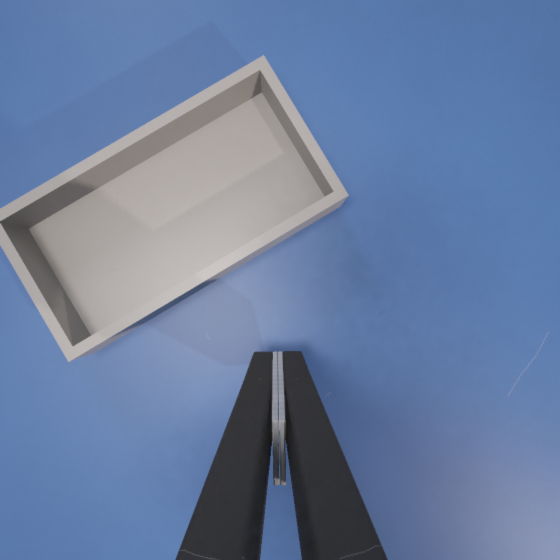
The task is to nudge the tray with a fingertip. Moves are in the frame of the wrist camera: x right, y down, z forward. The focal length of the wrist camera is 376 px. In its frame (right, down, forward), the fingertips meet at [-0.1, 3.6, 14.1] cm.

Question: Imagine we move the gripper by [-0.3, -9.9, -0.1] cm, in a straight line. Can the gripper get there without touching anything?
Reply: No.

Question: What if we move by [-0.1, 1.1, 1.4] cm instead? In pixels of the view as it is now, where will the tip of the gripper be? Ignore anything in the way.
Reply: [275, 393]
